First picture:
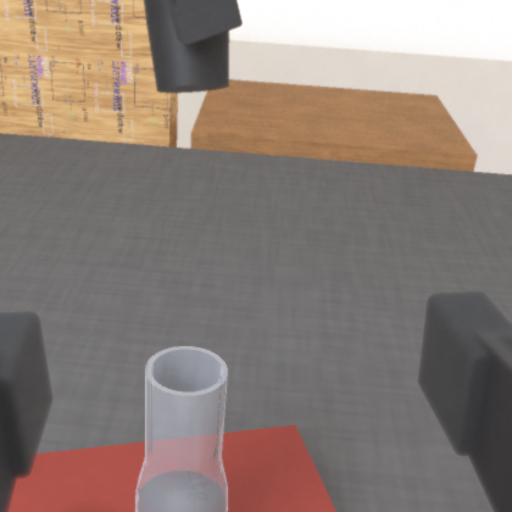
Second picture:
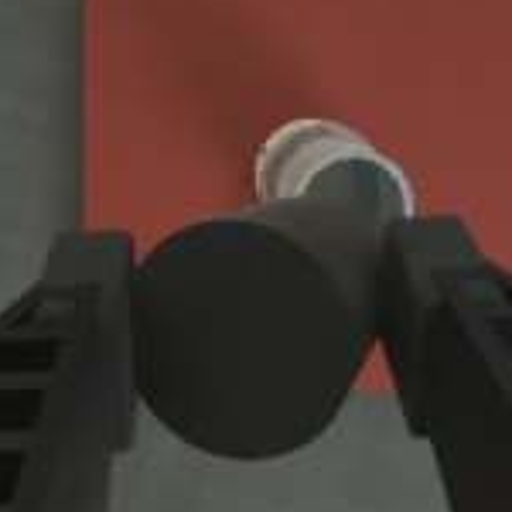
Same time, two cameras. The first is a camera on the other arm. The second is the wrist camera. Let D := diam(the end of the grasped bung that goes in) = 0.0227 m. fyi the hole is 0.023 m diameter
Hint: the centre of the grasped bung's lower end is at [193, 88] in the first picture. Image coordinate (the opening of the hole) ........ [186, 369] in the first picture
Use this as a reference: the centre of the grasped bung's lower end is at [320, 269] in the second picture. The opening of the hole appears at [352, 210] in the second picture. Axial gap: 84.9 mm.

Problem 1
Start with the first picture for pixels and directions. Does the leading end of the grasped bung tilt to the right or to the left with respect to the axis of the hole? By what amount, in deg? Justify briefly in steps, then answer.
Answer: Leading end at [193, 88]
10 mm back along its center line: [190, 51]
If it were straight, that would be at [194, 51]
The difference has a component of 4.2 px to the left
At about 3.65 px/mm, that's 4.2 / 3.65 = 1.2 mm
Its tail end leans asin(1.2 / 10) = 7° that way, so its leading end points to the right
Final answer: Right, 7°
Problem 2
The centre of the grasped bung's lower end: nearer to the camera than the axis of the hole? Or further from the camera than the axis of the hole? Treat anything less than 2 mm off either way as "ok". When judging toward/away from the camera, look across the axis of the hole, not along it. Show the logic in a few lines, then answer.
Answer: Leading end at [193, 88], hole at [186, 369]
Gap along the axis ≈ 84.9 mm
Pushed straight in, it lands at [184, 340]
Its miss has a component of 29.5 px further from the camera
Scale that way ≈ 1.74 px/mm
Offset = 29.5 / 1.74 = 17.0 mm
Final answer: Further
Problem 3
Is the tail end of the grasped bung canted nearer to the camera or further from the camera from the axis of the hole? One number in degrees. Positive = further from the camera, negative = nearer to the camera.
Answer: 20
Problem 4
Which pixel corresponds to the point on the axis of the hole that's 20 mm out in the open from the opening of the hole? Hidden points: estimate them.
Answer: [188, 317]
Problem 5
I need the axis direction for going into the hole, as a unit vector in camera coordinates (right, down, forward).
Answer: [-0.05, 0.85, 0.53]
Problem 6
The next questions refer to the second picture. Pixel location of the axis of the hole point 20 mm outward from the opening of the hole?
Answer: [367, 222]
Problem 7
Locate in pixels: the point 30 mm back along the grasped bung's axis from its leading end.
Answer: [246, 331]
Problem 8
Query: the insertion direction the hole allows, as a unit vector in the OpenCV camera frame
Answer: [-0.03, -0.15, 0.99]
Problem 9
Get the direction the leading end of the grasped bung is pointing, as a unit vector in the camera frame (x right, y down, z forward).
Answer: [0.33, -0.18, 0.93]
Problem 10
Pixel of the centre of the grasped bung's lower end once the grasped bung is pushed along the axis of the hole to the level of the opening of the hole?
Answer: [276, 197]
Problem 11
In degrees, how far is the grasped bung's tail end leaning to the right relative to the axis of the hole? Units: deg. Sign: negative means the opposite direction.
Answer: -21
